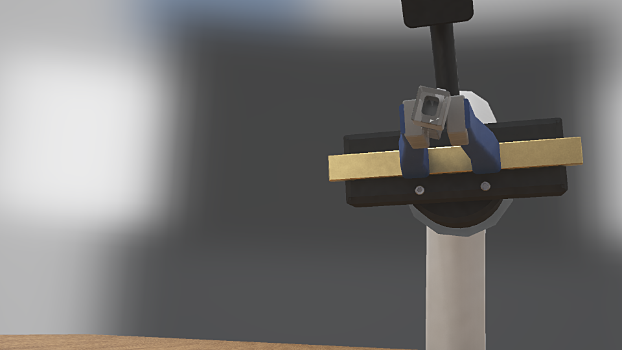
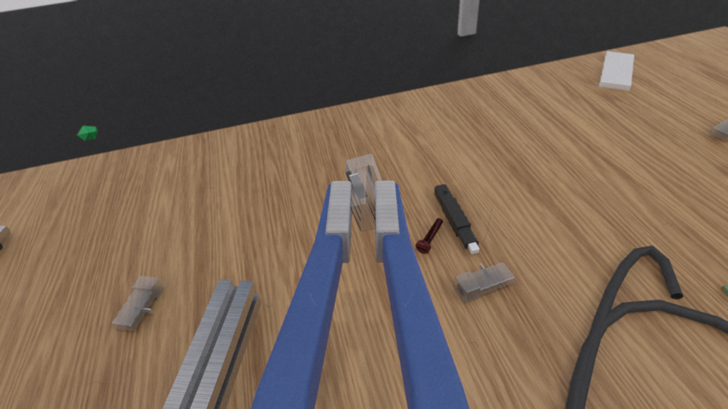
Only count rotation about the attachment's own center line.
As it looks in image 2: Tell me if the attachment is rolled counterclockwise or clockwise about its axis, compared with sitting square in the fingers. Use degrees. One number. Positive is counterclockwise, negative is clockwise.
+17

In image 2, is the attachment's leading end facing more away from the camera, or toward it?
Away
